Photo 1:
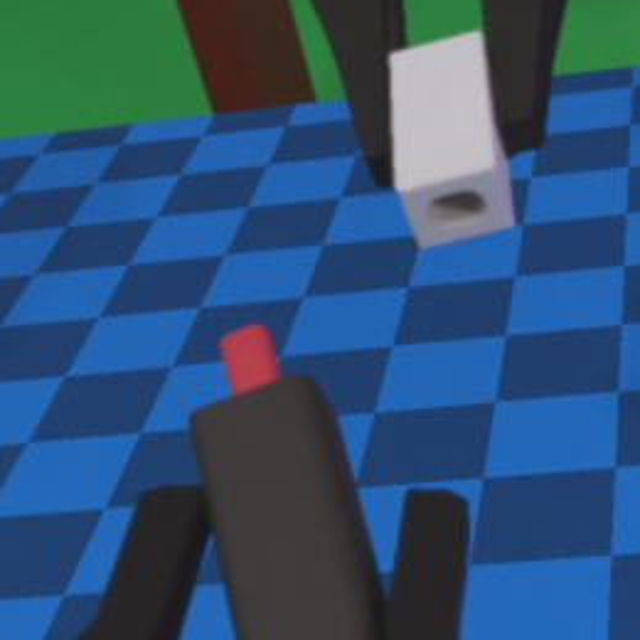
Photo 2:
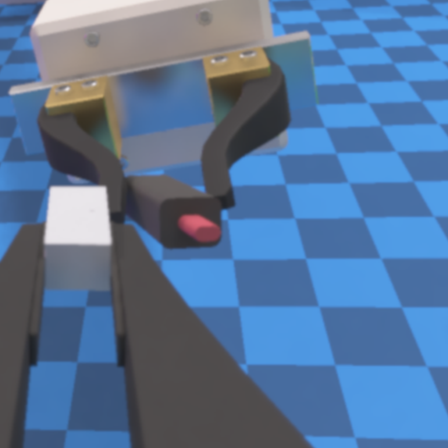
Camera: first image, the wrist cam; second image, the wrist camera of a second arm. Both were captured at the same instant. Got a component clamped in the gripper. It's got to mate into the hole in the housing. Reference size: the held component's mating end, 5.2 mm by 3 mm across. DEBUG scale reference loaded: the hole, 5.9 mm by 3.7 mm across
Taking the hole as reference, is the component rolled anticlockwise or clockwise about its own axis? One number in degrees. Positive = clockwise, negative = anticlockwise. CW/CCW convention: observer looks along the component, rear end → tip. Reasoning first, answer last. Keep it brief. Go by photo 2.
Across its tip, its midline runs from (207, 225) to (207, 241)
Matched to the hole, that would run from (207, 225) to (207, 241)
So it's rolled about 0°
Answer: 0

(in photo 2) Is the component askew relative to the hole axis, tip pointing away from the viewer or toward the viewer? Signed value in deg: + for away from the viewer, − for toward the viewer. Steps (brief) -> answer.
Tip at (207, 233)
30 mm back along its center line: (165, 206)
If it were straight, that would be at (185, 178)
The difference has a component of 21.9 px away from the viewer
At about 4.08 px/mm, that's 21.9 / 4.08 = 5.4 mm
Its rear end leans asin(5.4 / 30) = 10° that way, so its tip points toward the viewer
Answer: -10

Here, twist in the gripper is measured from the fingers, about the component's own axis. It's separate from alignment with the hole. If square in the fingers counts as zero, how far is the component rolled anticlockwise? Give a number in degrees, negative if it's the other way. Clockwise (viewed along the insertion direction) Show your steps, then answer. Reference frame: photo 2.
Across its tip, its midline runs from (207, 225) to (207, 241)
Square in the fingers, that would run from (206, 225) to (209, 241)
So it's rolled about 10° anticlockwise
Answer: 10

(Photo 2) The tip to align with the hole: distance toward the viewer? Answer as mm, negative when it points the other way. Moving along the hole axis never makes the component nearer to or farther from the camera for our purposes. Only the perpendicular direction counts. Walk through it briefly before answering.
Photo 2: tip at (207, 233), hole at (77, 206)
Photo 1: tip at (244, 338), hole at (456, 209)
Let g be the gap along the axis, d the offset away from photo 2's camera, and s the offset to the right in photo 2
s ≈ 22.4 mm
In photo 2 it looks -5.0 mm out along the axis: 0.38 g - 0.9 d + 0.2 s = -5.0
In photo 1 it looks 11.3 mm out along the axis: 0.58 g + 0.81 d = 11.3
Solving: g = 3.0 mm, d = 11.8 mm
Answer: 11.8

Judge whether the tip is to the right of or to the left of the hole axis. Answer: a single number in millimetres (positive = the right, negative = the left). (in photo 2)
22.4

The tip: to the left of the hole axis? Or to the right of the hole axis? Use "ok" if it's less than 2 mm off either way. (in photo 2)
Right
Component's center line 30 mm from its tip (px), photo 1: (305, 587)
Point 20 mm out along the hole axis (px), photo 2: (78, 169)
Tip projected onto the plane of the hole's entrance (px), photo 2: (210, 240)
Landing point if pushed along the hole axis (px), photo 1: (246, 319)
